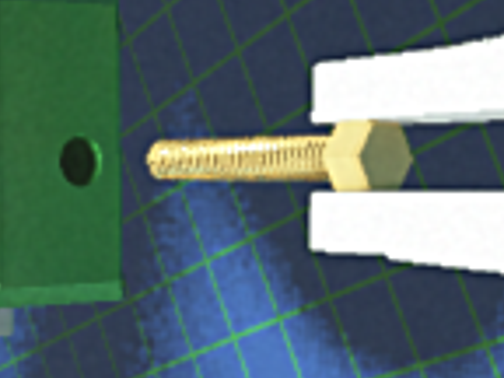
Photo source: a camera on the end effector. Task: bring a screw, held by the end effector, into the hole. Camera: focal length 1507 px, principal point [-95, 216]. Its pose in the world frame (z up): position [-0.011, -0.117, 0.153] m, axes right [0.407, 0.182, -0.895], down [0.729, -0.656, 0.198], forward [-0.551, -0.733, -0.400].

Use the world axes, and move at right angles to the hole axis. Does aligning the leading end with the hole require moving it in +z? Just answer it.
Yes
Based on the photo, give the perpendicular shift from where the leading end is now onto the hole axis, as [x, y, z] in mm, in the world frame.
[-0.1, 0.4, 2.3]
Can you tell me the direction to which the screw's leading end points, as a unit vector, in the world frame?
[-0.70, -0.71, 0.08]
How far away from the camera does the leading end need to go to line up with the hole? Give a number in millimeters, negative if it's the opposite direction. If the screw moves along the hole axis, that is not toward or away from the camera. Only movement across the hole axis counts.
-2.4
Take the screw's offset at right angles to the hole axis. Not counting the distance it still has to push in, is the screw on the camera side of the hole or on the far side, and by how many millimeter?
On the far side, 2.4 mm.
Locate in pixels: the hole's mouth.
[80, 161]
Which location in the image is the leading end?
[163, 159]
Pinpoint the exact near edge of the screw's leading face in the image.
[148, 159]
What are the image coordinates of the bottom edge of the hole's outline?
[81, 187]
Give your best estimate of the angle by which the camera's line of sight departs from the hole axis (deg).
37°
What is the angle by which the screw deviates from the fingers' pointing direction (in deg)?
1°
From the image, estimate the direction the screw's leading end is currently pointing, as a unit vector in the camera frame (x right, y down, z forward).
[-0.48, -0.03, 0.87]
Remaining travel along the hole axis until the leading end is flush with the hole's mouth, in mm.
10.5 mm
